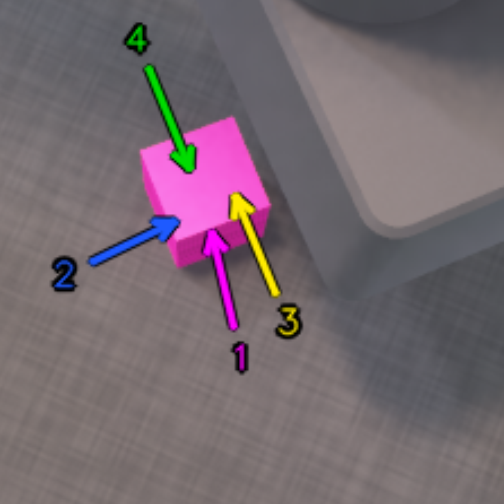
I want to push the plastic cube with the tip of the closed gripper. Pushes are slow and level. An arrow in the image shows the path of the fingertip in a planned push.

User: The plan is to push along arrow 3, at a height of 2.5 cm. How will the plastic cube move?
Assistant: It slides, and turns counterclockwise by about 20° (seen from above).
